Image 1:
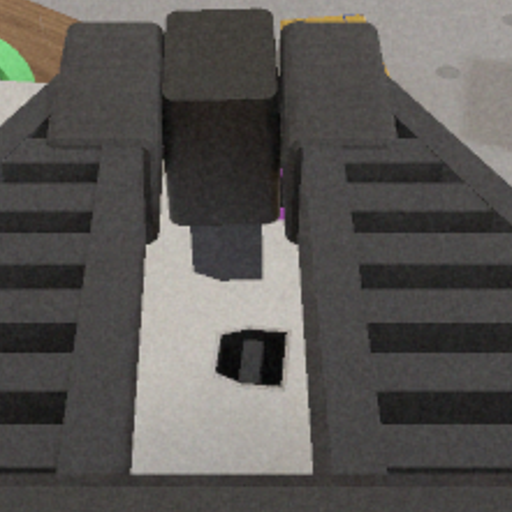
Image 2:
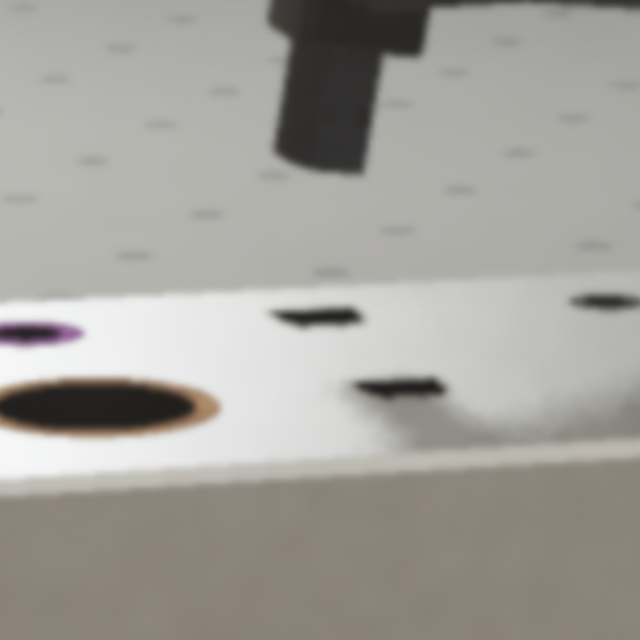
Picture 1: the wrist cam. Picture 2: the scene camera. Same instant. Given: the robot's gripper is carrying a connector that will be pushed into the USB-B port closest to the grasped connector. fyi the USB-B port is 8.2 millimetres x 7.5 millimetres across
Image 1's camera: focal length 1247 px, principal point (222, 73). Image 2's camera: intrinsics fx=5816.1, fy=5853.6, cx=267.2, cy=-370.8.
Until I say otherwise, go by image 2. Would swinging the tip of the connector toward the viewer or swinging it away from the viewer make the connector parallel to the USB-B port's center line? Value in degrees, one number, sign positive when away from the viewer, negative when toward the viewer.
2

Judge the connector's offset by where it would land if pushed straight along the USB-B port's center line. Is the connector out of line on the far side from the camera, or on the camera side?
On the camera side, 2.8 mm.

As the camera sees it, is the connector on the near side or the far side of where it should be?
the near side

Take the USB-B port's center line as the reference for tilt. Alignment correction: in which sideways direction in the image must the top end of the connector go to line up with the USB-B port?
Left

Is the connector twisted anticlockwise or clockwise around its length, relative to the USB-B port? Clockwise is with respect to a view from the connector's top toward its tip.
anticlockwise
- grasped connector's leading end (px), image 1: (227, 251)
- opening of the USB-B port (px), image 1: (251, 356)
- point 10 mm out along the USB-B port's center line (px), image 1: (252, 293)
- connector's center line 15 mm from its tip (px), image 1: (223, 158)
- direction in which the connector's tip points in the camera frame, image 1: [0.03, 0.72, 0.69]
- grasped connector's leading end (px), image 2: (323, 166)
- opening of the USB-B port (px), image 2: (320, 317)
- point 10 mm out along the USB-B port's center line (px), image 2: (321, 215)
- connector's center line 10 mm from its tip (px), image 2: (340, 63)
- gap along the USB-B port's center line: 15.4 mm
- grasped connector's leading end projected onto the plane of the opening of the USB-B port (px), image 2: (322, 324)
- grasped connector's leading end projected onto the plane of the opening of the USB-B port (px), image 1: (227, 350)
